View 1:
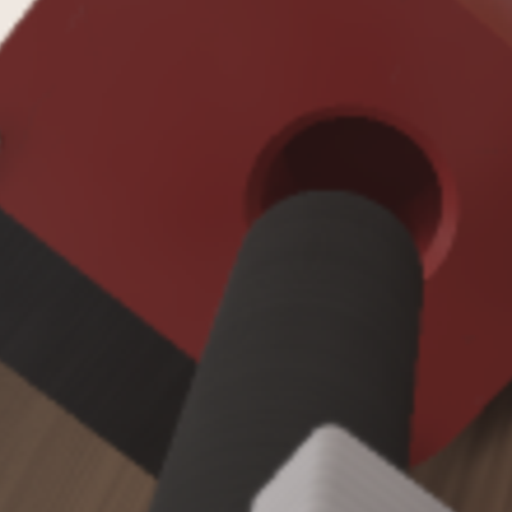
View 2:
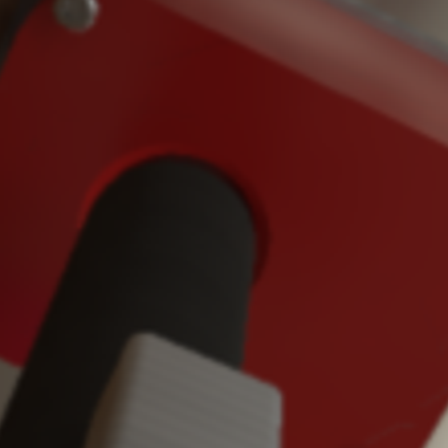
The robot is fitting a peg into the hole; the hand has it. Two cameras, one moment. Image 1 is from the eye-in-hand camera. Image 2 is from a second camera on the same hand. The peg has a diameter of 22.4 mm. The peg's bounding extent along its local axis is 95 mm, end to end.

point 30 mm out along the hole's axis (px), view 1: [337, 293]
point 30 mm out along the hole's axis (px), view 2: [151, 320]
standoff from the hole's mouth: 13.8 mm
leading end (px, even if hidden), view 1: [330, 276]
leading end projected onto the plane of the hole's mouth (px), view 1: [336, 238]

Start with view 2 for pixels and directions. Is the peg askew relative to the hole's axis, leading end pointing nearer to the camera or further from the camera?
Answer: further

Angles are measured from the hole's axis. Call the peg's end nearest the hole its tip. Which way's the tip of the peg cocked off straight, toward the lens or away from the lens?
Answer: Away
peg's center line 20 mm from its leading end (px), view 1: [315, 344]

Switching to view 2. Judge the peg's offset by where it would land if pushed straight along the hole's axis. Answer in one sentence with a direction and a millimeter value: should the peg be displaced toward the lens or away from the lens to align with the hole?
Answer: It should be displaced 4.3 mm away from the lens.

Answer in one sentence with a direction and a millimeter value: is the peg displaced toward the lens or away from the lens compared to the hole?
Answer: It is displaced 4.3 mm toward the lens.
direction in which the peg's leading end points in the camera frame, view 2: [-0.02, -0.36, 0.93]
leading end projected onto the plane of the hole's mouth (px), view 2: [178, 206]
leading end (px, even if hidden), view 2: [169, 241]
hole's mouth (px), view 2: [174, 236]
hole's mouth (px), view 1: [350, 208]
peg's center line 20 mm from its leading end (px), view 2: [155, 295]

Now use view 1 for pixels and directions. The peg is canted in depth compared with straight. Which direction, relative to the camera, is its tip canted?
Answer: Toward the camera

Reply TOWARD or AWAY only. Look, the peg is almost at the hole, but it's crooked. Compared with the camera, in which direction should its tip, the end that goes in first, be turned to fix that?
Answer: AWAY

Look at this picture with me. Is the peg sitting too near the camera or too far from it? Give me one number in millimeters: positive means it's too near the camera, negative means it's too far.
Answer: -4.2 mm

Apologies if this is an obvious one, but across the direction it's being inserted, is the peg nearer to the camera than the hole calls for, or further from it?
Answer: further
